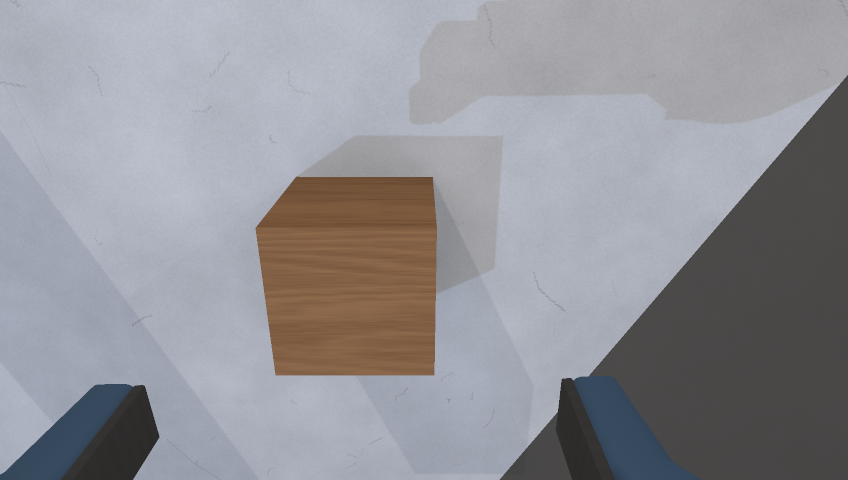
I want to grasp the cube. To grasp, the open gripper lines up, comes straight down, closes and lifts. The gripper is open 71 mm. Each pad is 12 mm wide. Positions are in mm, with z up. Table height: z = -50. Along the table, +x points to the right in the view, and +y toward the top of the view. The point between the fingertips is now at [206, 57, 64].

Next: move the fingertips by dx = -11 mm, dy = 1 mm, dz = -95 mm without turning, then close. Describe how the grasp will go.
It's held firmly, and lifts cleanly.

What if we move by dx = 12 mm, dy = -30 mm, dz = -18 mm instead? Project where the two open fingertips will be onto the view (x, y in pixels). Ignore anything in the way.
[270, 458] and [576, 453]

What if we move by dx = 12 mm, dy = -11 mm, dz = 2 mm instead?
[229, 466] and [623, 459]

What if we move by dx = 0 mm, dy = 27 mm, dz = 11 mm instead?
[71, 309] and [599, 300]

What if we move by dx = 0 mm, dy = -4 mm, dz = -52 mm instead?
[248, 286] and [508, 282]
